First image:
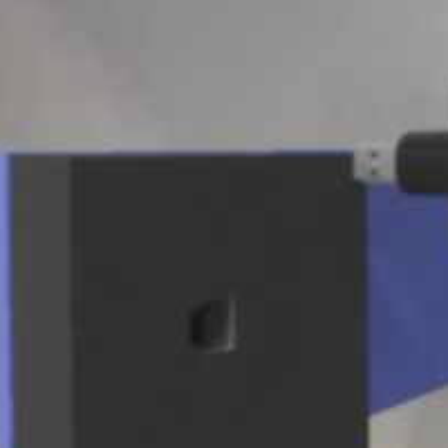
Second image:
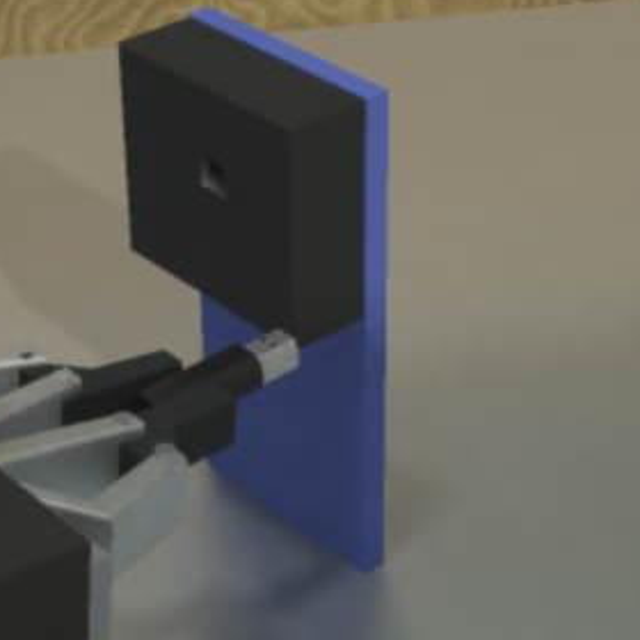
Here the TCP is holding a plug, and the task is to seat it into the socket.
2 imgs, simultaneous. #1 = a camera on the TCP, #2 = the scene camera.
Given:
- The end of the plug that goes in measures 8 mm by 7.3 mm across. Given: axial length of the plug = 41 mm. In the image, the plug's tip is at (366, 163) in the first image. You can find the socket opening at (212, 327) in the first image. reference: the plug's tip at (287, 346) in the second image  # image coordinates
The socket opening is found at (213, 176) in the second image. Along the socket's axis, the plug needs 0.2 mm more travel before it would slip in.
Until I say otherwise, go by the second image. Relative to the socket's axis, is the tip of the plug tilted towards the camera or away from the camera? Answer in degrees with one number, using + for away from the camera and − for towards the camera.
-0.9

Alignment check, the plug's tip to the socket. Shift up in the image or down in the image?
up

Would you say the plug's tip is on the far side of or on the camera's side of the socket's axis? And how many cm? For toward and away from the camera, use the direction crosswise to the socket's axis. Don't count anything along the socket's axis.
0.0 cm

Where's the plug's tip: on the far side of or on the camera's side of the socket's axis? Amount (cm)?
0.0 cm

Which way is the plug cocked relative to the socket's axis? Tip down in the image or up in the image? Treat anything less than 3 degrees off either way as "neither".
neither
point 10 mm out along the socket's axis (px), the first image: (248, 338)
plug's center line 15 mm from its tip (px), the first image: (423, 163)
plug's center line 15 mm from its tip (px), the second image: (238, 370)
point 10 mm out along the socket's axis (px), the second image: (179, 190)
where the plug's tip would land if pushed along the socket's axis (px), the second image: (288, 345)
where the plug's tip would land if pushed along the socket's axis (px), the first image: (365, 163)
